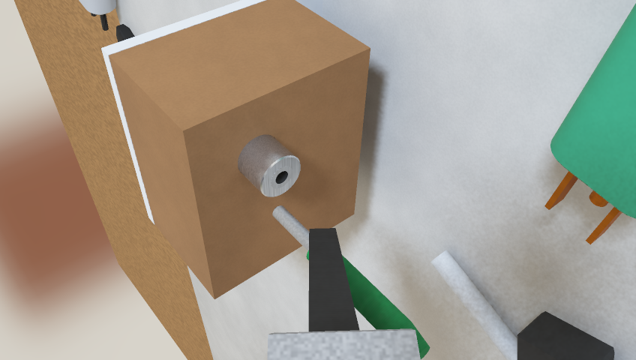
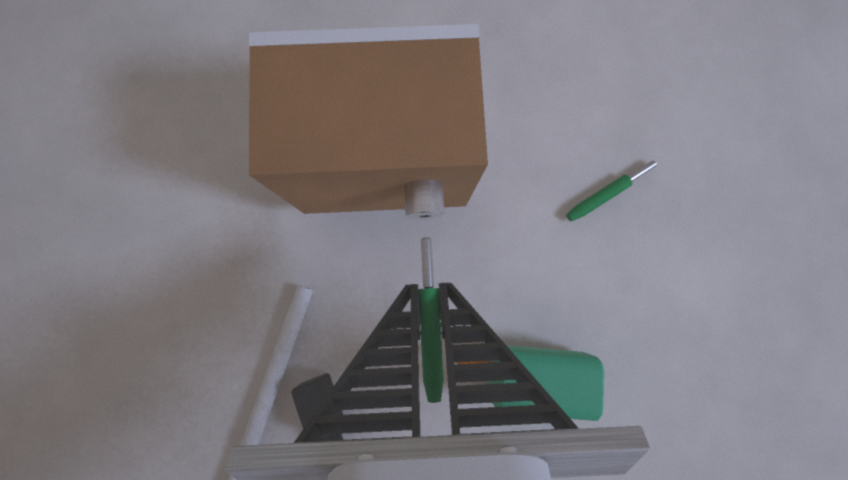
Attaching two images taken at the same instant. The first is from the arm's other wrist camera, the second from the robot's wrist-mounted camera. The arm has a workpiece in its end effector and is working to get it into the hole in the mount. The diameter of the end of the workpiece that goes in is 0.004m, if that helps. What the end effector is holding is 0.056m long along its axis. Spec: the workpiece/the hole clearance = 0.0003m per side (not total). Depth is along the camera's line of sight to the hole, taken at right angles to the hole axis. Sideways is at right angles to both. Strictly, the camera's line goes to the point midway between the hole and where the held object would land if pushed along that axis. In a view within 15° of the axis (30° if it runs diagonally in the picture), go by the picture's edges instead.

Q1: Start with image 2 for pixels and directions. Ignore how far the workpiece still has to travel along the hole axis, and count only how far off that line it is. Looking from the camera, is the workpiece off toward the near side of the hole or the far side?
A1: Near side

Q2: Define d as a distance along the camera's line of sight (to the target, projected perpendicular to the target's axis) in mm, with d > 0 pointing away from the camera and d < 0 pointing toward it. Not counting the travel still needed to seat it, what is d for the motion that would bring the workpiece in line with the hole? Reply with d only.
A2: 8.7
